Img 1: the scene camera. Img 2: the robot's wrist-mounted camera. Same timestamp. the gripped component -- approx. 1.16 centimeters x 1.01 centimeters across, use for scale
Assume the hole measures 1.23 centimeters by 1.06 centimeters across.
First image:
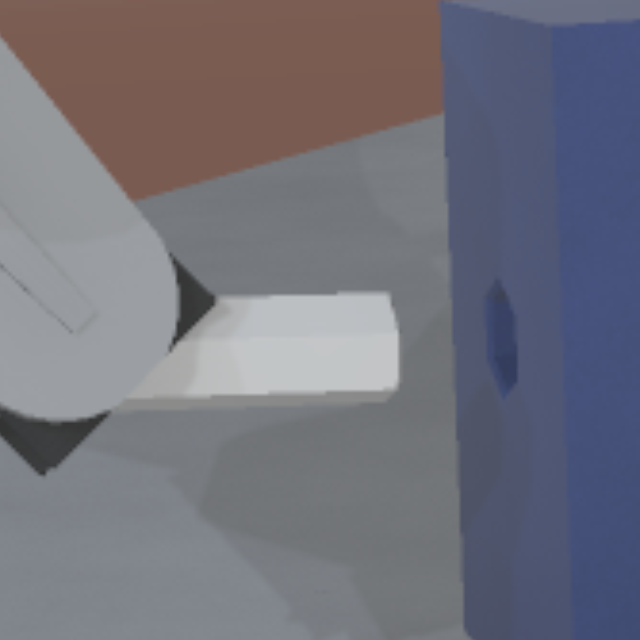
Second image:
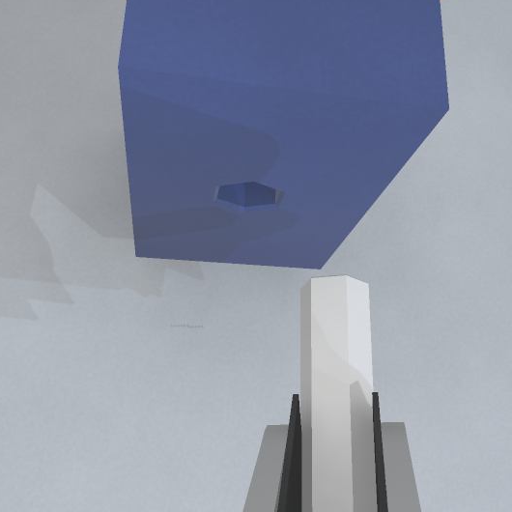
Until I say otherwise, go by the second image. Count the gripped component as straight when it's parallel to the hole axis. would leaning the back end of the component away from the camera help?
yes
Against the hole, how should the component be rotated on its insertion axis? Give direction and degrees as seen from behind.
Anticlockwise 5°
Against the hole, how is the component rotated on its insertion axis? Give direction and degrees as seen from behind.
Clockwise 5°
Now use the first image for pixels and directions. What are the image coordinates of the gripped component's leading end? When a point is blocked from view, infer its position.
(388, 347)
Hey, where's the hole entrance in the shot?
(500, 338)
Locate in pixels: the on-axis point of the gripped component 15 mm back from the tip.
(244, 352)
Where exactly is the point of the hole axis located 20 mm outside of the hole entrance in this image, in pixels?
(319, 352)
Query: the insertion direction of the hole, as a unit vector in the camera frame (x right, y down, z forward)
[0.99, -0.07, 0.11]
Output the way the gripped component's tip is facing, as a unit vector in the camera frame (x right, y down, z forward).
[0.99, -0.02, 0.11]
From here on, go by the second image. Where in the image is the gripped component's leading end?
(334, 284)
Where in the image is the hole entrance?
(248, 197)
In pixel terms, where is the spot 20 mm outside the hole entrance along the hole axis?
(243, 308)
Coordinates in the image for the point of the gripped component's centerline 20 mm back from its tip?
(336, 407)
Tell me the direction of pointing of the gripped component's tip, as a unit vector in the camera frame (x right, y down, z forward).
[-0.01, -0.91, 0.41]
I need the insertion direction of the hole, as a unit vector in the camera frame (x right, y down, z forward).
[0.00, -0.93, 0.36]
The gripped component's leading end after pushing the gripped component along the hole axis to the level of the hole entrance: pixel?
(333, 198)
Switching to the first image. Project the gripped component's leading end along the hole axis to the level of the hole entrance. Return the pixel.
(539, 335)
